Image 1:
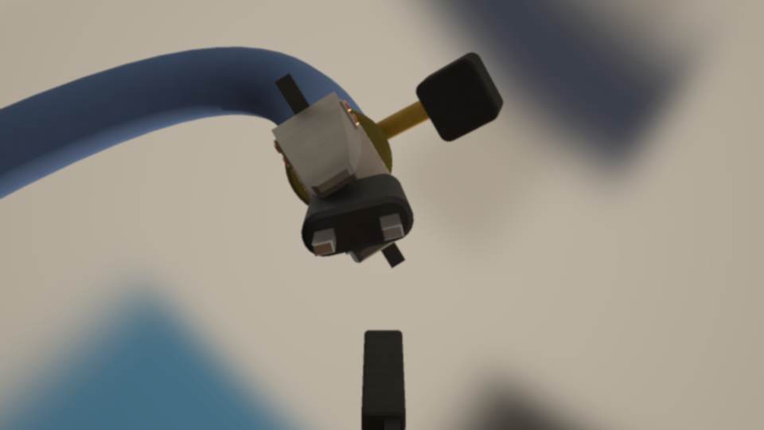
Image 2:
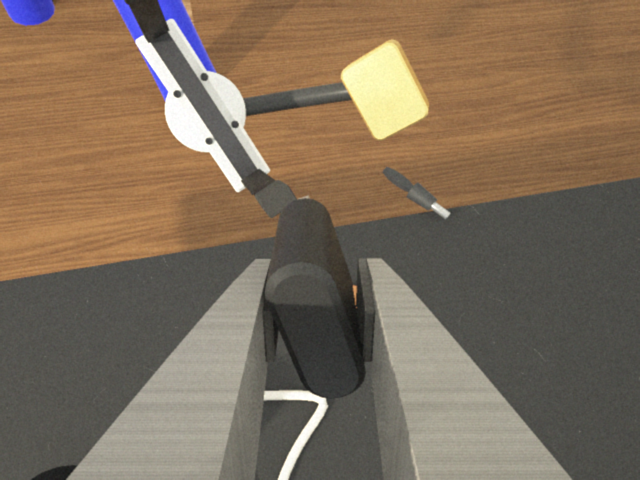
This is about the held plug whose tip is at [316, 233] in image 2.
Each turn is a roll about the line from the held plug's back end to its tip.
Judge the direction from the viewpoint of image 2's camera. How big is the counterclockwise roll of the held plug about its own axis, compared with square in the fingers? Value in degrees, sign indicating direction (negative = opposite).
18.3
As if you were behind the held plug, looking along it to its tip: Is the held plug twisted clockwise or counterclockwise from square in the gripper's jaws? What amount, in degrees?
Counterclockwise, 18.3°
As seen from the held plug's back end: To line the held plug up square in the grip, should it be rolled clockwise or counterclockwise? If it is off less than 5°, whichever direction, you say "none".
Clockwise
